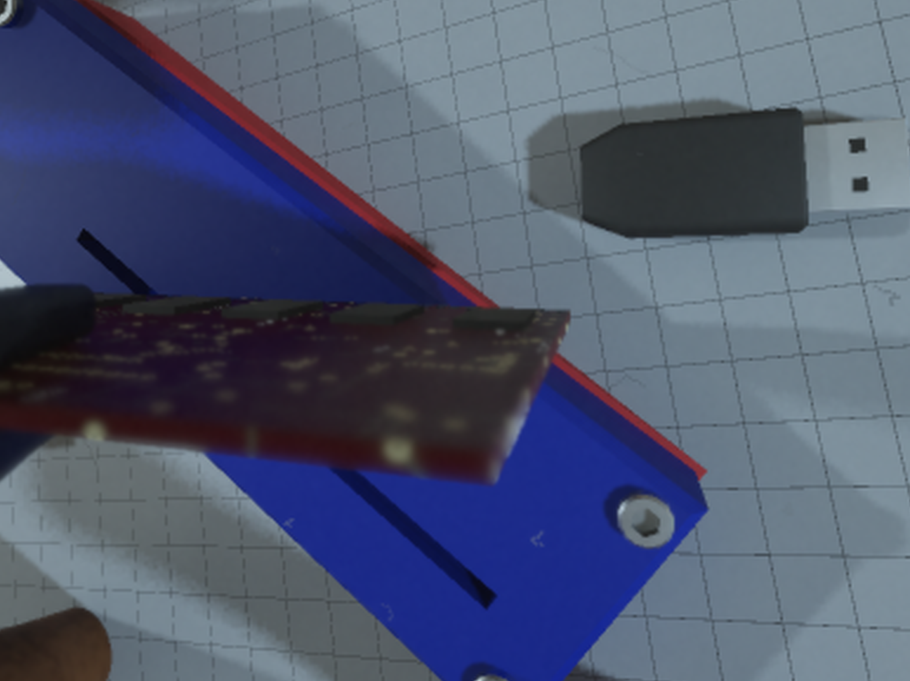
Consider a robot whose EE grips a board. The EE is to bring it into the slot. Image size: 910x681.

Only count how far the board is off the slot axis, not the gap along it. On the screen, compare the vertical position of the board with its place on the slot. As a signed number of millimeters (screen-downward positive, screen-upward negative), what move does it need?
+12.7 mm
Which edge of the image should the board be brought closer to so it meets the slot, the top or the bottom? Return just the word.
bottom
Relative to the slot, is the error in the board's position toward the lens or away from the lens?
Toward the lens
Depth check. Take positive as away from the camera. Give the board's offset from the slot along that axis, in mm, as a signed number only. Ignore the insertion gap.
-7.7
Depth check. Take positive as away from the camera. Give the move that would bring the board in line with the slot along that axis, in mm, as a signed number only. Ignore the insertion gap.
+7.7
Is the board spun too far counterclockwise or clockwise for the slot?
Counterclockwise
